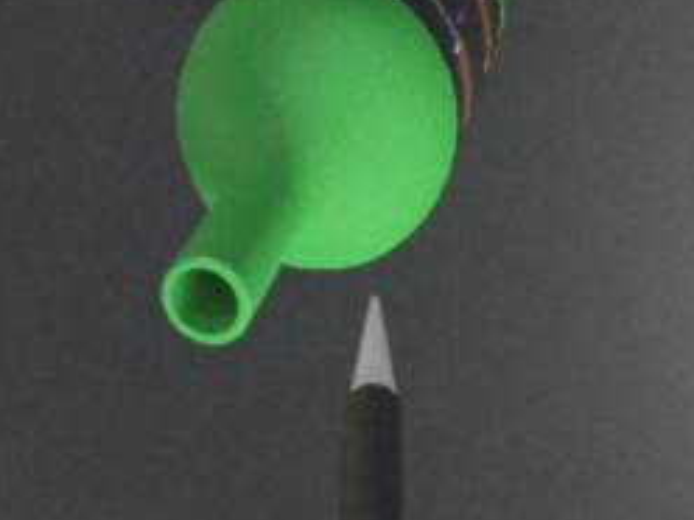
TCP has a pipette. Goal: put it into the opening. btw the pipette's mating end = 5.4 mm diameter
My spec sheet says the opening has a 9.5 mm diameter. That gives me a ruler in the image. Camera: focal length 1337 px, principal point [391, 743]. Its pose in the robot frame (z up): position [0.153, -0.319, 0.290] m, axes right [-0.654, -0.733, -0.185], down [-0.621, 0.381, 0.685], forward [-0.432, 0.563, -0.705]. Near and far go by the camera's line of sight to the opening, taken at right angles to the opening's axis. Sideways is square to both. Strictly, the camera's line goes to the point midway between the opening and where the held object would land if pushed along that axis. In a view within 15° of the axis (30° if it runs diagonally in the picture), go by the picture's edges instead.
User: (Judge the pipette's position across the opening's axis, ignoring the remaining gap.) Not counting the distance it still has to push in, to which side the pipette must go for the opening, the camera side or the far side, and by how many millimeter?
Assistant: To the far side, 13.1 mm.
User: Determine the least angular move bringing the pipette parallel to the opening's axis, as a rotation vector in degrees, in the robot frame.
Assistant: [-10, 5, 0]
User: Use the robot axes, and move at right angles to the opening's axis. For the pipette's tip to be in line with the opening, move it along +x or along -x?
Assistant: +x
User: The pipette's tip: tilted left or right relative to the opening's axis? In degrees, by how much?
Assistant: Left, 8.0°
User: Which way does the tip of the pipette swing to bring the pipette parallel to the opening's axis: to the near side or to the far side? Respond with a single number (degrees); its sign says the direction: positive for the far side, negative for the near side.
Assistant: -8.2
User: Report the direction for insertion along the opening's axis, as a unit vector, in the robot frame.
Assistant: [0.00, 0.00, -1.00]
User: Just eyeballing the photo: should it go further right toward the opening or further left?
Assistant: It should go further left.
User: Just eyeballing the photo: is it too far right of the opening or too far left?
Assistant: It's too far right.
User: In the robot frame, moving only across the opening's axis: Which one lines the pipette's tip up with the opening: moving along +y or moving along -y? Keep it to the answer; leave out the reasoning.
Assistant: +y
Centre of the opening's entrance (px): [205, 302]
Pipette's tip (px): [374, 300]
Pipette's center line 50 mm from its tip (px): [372, 501]
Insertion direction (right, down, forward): [0.18, -0.68, 0.70]
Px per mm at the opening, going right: 7.8
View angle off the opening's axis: 31.6°
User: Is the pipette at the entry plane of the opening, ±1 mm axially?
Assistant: Yes
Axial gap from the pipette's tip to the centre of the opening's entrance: 0.3 mm
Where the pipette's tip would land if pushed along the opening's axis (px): [374, 300]
